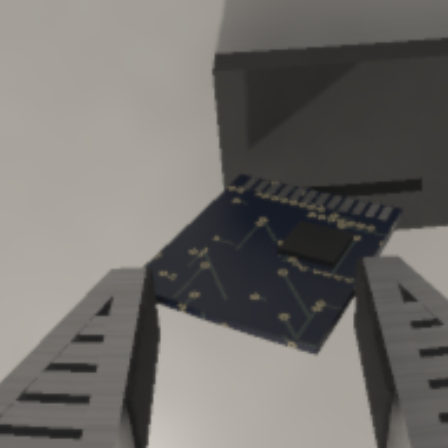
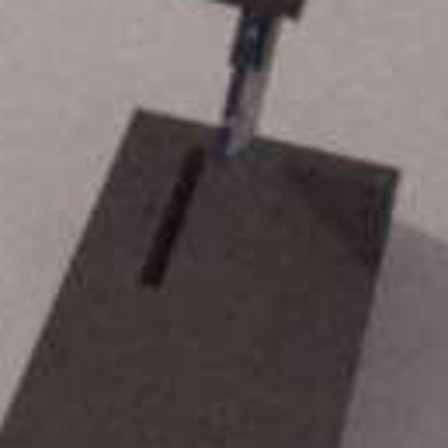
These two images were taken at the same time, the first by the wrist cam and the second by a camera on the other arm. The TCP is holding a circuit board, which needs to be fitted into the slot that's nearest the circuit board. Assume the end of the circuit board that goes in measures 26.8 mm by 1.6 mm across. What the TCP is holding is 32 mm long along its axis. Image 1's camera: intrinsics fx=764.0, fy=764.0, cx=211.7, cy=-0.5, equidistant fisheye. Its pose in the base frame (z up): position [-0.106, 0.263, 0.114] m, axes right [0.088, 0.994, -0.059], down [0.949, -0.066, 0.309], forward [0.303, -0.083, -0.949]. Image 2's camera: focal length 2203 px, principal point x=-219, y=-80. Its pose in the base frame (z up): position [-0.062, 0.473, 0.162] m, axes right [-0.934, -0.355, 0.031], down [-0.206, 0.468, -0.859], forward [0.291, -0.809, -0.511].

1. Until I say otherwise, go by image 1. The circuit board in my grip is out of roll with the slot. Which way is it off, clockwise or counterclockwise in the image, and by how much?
Clockwise, by 1.6°.
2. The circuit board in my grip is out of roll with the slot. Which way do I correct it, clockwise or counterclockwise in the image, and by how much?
Counterclockwise, by 1.6°.
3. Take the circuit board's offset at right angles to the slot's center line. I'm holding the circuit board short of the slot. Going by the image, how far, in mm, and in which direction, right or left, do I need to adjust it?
3.2 mm, right
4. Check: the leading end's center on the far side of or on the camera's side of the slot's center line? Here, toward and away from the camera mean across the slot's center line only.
Camera's side
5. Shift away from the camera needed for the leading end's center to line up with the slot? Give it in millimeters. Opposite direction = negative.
5.2
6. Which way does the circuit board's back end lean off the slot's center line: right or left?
Left
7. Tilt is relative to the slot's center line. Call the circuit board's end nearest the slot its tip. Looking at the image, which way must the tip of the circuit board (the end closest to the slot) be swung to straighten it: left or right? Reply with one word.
left
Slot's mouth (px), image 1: x=339, y=191
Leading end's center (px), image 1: x=319, y=194
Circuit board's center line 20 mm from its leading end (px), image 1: x=259, y=267
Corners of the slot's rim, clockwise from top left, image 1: x=255, y=190, x=422, y=178, x=421, y=190, x=255, y=202
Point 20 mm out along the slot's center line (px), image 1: x=351, y=265
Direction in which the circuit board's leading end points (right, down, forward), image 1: [0.50, -0.28, 0.82]
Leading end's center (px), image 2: x=233, y=147
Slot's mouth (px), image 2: x=175, y=213
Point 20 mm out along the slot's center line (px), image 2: x=197, y=68
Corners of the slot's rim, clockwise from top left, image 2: x=189, y=144, x=210, y=148, x=159, y=289, x=137, y=284
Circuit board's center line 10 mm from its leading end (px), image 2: x=254, y=61
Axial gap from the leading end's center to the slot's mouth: 8.2 mm
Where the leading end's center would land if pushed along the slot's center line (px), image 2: x=224, y=205
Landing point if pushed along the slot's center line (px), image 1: x=315, y=167
